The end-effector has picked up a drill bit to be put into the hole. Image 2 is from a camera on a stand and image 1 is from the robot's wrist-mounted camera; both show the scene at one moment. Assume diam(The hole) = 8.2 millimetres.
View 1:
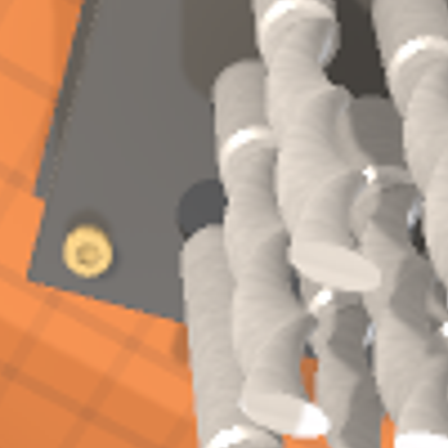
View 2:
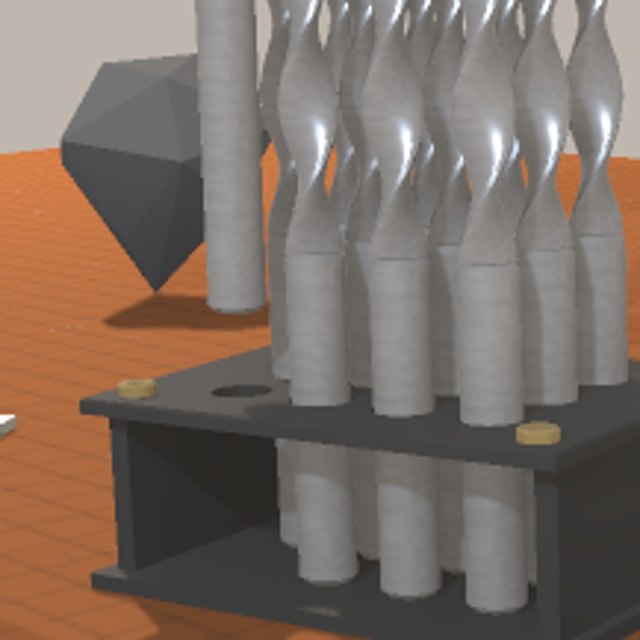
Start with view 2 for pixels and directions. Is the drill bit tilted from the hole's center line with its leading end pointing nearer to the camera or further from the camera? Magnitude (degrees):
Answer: 3° further

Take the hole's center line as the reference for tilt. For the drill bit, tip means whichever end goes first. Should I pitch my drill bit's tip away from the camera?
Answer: No.
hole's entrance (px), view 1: [215, 215]
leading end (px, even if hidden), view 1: [218, 257]
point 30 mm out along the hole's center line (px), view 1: [223, 337]
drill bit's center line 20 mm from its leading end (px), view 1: [229, 349]
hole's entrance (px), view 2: [242, 391]
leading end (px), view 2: [237, 308]
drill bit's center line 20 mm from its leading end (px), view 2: [231, 156]
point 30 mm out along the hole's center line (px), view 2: [230, 162]
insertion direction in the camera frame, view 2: [0.05, 0.98, 0.21]
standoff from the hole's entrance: 11 mm
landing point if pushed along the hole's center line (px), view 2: [242, 391]
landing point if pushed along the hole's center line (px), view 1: [215, 215]

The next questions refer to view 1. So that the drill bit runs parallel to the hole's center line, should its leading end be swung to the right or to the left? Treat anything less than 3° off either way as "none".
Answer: none

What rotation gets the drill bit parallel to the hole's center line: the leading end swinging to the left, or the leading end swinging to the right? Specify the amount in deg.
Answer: 1° right
